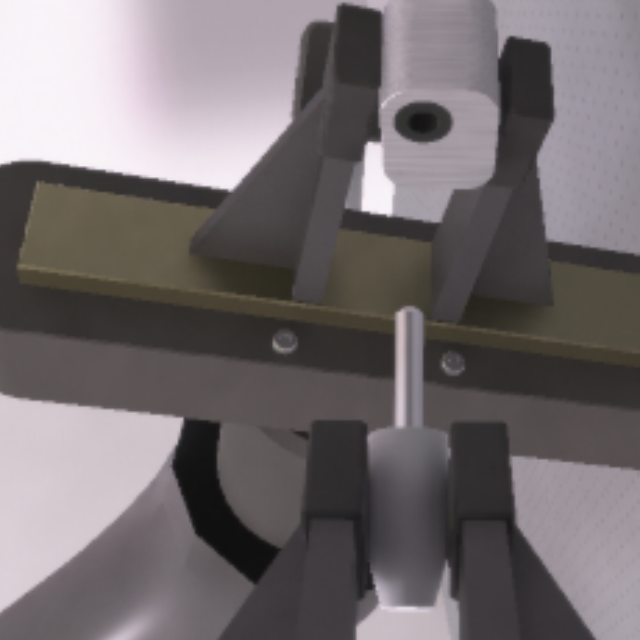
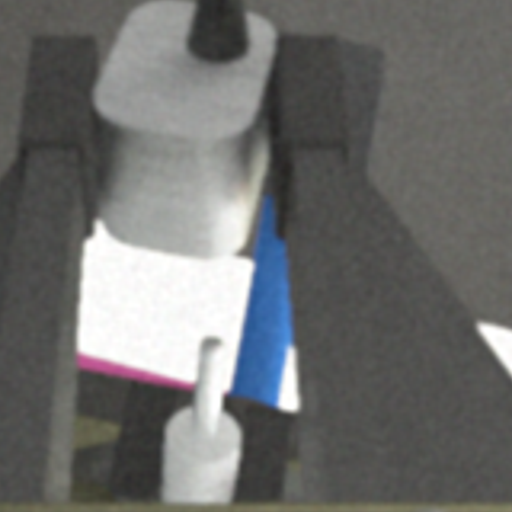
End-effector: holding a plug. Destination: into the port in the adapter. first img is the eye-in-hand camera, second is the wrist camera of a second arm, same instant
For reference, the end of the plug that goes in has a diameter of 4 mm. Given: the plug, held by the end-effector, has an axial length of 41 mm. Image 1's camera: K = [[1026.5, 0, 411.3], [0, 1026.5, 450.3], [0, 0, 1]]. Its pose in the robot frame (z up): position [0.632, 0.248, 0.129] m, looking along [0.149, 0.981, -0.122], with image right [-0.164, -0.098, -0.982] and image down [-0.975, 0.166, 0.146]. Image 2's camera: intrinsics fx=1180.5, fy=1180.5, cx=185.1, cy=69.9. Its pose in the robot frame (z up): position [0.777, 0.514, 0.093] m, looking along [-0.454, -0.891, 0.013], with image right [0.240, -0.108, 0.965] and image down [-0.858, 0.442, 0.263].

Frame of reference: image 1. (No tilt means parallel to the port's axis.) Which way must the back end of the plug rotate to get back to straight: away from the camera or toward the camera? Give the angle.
Toward the camera, 11°
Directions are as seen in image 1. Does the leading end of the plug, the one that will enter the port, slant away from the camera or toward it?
toward
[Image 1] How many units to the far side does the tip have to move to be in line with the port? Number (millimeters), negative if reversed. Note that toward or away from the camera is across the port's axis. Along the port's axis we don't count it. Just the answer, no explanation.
-4.3
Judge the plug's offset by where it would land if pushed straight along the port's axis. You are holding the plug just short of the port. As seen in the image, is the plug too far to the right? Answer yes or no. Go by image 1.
No
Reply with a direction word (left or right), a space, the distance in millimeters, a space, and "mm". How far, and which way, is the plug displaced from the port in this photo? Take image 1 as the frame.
left 1.6 mm
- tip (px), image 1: (409, 310)
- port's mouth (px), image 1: (423, 122)
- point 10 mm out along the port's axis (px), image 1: (422, 177)
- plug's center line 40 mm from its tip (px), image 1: (407, 598)
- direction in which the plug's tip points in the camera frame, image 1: [0.00, -0.98, 0.22]
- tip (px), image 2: (212, 340)
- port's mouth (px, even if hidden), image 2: (213, 164)
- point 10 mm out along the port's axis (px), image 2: (211, 219)
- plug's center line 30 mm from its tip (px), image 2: (197, 491)
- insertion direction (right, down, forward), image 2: [0.01, -0.76, -0.65]
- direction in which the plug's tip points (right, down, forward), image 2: [0.06, -0.87, -0.49]
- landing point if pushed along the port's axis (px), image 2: (219, 190)
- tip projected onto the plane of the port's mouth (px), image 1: (412, 141)
